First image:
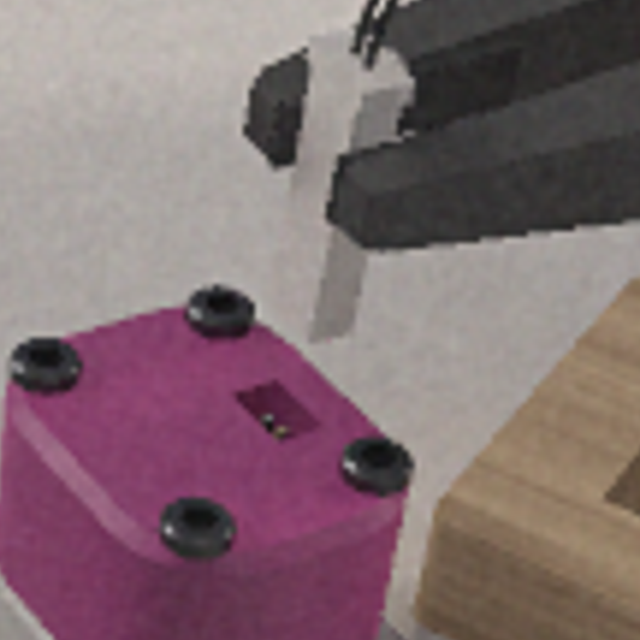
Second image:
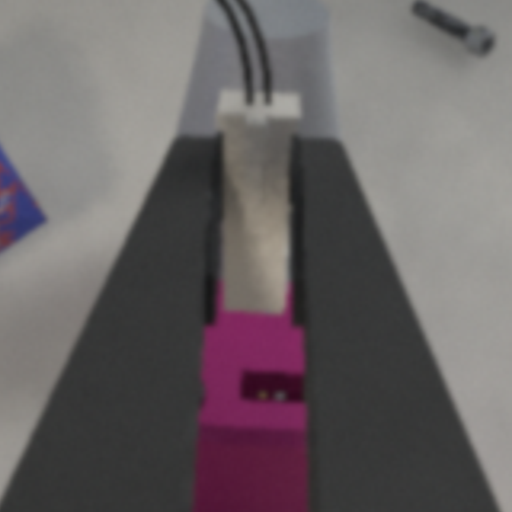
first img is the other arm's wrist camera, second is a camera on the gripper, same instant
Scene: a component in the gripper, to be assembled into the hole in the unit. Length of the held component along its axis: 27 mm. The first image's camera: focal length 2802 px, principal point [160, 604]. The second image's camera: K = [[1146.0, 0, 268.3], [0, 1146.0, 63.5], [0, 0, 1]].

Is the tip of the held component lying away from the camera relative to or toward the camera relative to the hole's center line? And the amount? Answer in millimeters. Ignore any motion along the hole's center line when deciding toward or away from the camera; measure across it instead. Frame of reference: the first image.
3 mm toward
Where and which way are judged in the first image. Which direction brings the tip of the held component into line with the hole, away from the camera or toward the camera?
Away
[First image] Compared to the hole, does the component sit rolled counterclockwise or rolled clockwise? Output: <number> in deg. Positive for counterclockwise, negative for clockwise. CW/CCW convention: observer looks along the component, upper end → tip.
-5
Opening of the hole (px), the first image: [277, 410]
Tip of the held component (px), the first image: [309, 318]
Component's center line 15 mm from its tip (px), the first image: [337, 177]
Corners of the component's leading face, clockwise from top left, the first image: [267, 300], [311, 289], [351, 336], [307, 347]
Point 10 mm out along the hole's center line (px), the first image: [292, 322]
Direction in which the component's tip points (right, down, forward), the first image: [-0.12, 0.72, 0.69]
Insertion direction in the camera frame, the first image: [-0.10, 0.74, 0.66]
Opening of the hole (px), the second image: [272, 386]
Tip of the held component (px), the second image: [254, 301]
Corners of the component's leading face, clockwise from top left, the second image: [227, 287], [285, 291], [283, 315], [223, 311]
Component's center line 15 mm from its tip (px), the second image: [257, 194]
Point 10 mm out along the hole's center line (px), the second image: [277, 322]
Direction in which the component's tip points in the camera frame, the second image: [-0.02, 0.89, 0.46]
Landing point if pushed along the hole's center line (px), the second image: [249, 382]
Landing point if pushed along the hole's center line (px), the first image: [290, 429]
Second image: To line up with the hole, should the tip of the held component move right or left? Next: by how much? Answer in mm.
3 mm right
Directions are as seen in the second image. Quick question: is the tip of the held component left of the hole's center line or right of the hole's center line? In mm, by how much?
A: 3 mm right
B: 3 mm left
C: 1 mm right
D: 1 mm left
B
